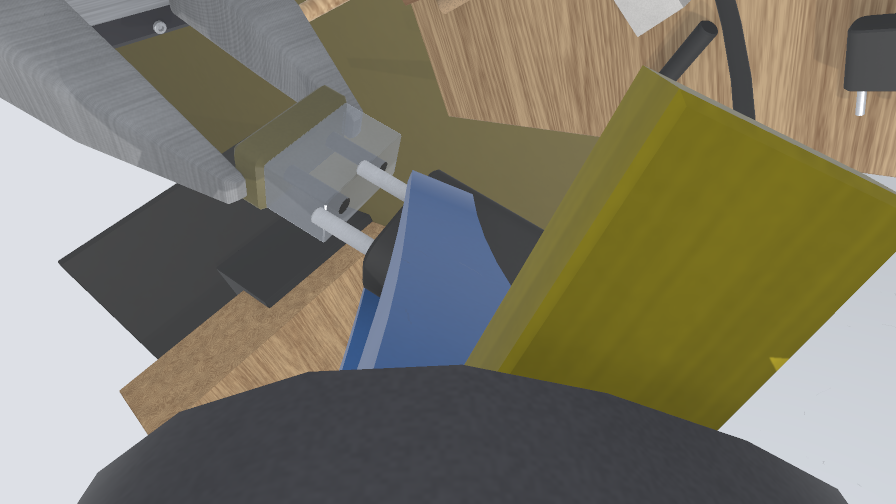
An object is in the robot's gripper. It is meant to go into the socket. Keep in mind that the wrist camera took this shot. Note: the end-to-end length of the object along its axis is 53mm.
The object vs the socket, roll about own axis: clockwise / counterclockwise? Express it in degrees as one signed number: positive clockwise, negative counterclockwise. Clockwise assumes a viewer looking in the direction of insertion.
-8
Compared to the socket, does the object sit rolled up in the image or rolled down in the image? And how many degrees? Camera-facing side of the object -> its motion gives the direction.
8 degrees down
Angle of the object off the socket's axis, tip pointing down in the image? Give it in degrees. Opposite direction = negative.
0
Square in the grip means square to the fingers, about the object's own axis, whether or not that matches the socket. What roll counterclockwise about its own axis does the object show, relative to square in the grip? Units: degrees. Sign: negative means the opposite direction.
32
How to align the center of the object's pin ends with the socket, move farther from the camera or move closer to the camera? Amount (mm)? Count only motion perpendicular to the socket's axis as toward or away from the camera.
16.4 mm farther
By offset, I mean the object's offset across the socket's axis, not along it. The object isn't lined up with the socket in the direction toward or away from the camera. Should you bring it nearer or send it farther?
Farther
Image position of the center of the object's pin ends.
(338, 189)
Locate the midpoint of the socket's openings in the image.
(364, 187)
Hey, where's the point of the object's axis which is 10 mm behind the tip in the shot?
(370, 208)
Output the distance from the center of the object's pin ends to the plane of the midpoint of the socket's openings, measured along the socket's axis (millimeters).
0.1
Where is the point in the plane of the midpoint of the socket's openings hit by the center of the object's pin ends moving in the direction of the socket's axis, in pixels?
(338, 188)
